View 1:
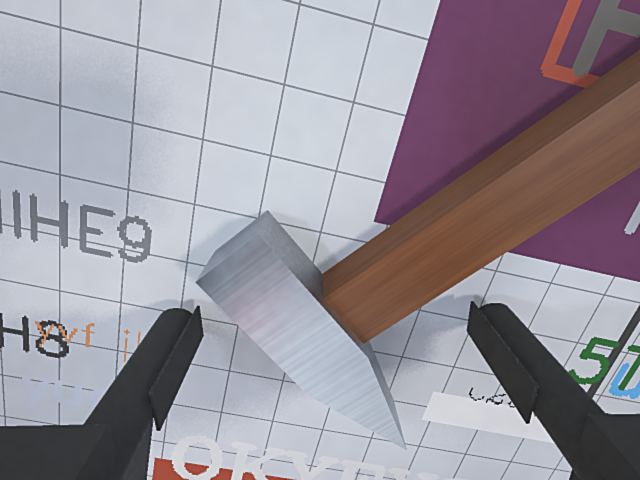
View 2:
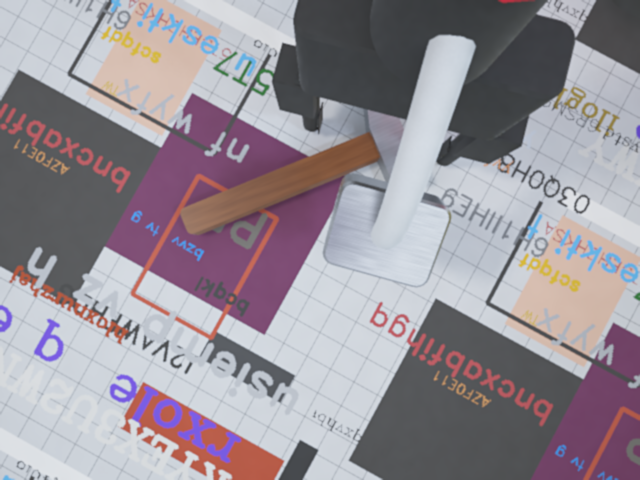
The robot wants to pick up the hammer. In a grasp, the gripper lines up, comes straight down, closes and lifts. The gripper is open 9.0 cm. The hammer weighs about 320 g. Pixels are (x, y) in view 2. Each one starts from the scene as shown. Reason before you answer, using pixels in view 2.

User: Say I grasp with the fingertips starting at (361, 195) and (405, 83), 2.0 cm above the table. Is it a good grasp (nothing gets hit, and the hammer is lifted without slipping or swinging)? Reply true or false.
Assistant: Way in: clear.
The fingers overlap it by 0.3 cm from their tips.
Width at the pads: 3.8 cm
Once gripped, the pads press on it about 5° from head-on.
Weight: about 320 g
Center of mass: (378, 148), 1.1 cm horizontally from the middle of where it's gripped
The pads can hold that.
Answer: true

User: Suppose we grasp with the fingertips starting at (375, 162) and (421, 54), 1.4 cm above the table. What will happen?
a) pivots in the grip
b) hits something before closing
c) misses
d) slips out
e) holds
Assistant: Way in: a finger hits the hammer at (368, 159).
Answer: b

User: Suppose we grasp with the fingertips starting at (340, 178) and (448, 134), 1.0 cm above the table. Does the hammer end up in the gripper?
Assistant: Way in: a finger hits the hammer at (336, 170).
Answer: No

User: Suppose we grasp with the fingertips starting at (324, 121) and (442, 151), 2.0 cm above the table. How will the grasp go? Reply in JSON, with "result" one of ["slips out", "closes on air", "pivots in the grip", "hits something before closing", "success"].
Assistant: Way in: clear.
The fingers overlap it by 0.3 cm from their tips.
Width at the pads: 3.0 cm
Once gripped, the pads press on it about 5° from head-on.
Weight: about 320 g
Center of mass: (378, 148), 0.9 cm horizontally from the middle of where it's gripped
The pads can hold that.
Answer: {"result": "success"}

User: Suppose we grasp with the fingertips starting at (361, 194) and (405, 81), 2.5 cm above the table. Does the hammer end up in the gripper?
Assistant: Way in: clear.
Between the pads: nothing. They close 0.2 cm short of it.
Answer: No.
